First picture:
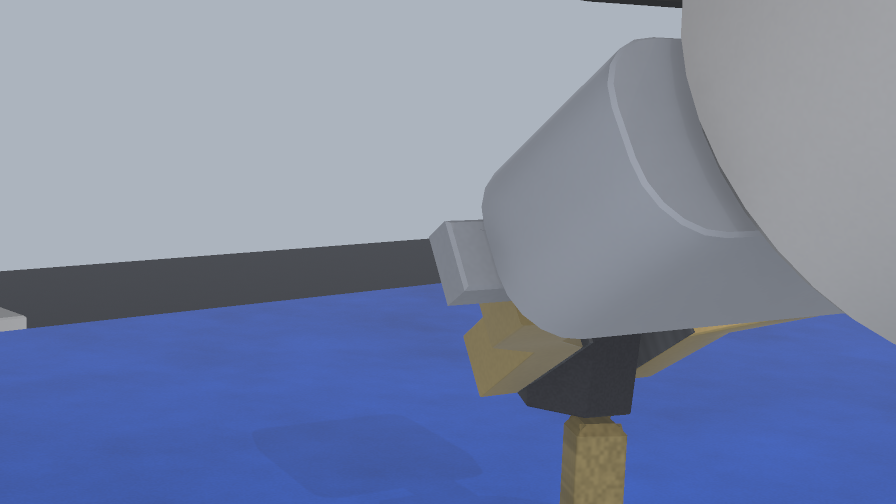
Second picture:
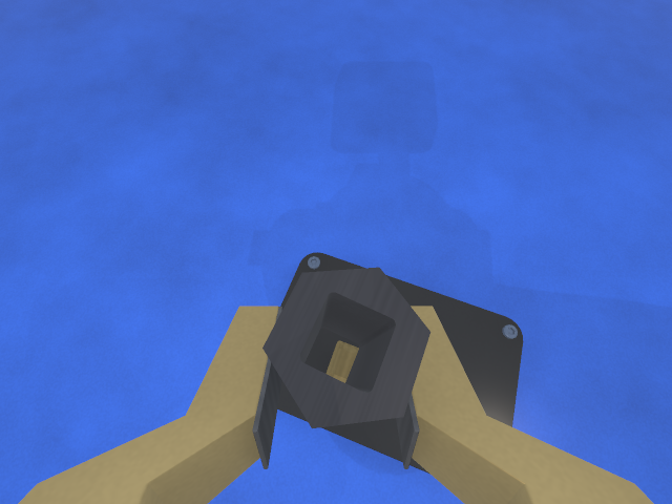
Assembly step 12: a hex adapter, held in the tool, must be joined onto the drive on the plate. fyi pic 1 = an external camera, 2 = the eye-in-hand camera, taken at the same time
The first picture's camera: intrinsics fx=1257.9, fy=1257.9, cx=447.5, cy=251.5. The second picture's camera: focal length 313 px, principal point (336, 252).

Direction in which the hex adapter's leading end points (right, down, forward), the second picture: [-0.08, 0.37, 0.92]
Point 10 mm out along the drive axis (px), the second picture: (352, 363)
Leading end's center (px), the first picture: (571, 403)
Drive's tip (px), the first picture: (595, 419)
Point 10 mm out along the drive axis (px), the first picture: (598, 365)
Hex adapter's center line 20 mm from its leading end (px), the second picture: (340, 348)

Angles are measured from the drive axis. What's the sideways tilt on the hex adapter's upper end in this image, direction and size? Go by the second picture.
Right, 4°

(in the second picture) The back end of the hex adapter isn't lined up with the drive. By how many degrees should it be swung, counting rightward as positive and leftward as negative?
-4°
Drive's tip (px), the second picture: (350, 366)

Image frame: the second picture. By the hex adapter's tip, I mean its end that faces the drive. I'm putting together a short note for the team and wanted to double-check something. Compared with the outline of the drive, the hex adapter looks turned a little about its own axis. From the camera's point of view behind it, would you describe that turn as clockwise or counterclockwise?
Clockwise

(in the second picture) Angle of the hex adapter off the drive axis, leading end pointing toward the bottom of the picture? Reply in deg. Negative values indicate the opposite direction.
-1

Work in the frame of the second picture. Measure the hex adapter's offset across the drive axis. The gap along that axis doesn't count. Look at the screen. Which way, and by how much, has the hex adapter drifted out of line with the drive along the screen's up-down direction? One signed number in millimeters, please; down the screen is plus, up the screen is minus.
-1.9 mm

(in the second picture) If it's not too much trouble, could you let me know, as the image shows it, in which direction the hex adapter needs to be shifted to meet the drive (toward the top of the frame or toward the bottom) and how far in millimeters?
Toward the bottom of the frame, 1.9 mm
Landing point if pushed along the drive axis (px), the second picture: (332, 357)
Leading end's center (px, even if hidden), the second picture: (332, 356)
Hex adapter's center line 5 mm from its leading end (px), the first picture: (575, 376)
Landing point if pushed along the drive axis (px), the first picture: (570, 419)

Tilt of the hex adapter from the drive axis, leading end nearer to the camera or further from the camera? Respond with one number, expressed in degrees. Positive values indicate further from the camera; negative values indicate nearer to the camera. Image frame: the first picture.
-2
